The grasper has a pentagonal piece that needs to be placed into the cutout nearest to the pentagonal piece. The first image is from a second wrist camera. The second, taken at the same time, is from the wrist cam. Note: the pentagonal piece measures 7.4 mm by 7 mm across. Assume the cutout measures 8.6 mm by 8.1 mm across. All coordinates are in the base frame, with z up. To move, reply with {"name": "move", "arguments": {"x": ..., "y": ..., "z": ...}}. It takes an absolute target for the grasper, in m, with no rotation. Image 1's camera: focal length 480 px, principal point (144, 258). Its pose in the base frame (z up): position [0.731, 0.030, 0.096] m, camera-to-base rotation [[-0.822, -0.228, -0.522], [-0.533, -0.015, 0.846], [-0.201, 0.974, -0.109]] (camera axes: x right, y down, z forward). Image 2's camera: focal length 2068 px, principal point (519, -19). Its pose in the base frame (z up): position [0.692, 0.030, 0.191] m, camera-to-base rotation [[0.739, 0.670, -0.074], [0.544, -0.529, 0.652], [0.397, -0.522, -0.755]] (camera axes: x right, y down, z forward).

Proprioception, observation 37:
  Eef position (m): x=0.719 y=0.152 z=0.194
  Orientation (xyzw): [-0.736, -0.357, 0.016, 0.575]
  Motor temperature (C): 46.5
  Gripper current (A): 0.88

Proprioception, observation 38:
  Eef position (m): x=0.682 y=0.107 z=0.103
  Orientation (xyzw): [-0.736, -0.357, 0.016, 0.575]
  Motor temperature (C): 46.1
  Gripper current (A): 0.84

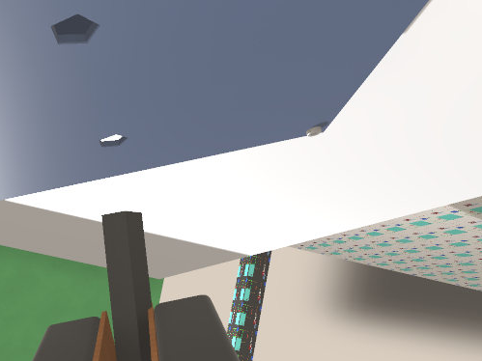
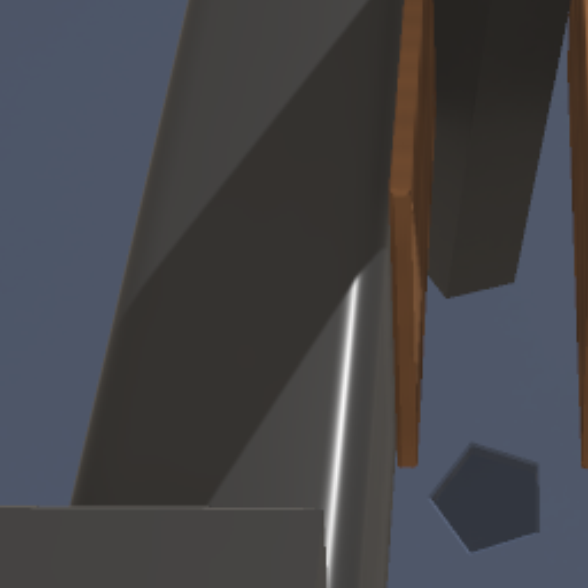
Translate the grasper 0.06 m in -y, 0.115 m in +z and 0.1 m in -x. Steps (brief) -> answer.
Now at x=0.682 y=0.107 z=0.103
Move by x=-0.100 y=-0.060 z=0.115
x: 0.682 - 0.100 = 0.582
y: 0.107 - 0.060 = 0.047
z: 0.103 + 0.115 = 0.218
So: {"name": "move", "arguments": {"x": 0.582, "y": 0.047, "z": 0.218}}

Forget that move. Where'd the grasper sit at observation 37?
x=0.719 y=0.152 z=0.194
